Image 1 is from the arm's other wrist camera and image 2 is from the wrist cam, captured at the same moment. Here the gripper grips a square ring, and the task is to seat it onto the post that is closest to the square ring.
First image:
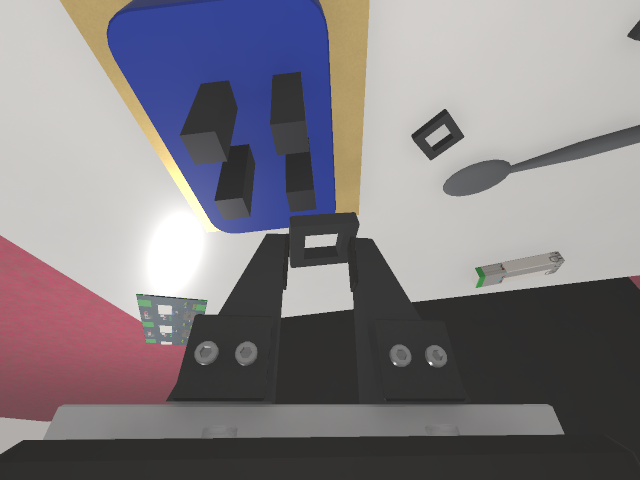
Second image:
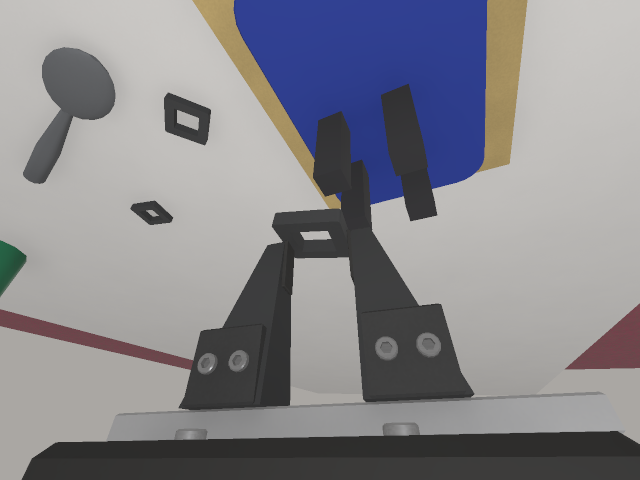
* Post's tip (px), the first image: (301, 201)
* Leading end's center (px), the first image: (320, 235)
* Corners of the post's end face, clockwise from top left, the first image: (285, 192), (314, 189), (316, 209), (290, 212)
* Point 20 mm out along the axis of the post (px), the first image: (304, 243)
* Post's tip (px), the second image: (332, 183)
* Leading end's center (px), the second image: (316, 229)
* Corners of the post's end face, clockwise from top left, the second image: (312, 177), (340, 168), (351, 189), (325, 196)
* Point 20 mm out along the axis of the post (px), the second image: (330, 229)
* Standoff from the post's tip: 18 mm
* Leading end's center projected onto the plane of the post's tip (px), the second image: (319, 189)
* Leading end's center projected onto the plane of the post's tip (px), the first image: (316, 198)
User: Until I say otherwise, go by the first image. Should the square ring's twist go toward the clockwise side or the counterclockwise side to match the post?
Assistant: counterclockwise
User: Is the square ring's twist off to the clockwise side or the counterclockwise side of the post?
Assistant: clockwise
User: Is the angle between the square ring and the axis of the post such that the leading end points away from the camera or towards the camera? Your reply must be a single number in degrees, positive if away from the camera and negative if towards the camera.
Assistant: 1
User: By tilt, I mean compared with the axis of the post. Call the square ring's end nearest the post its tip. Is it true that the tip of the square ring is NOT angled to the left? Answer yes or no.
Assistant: no
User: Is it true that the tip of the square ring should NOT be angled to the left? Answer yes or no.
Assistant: yes
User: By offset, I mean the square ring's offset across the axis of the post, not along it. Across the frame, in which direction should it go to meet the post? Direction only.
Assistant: left
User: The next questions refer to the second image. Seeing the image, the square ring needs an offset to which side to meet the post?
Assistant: The right
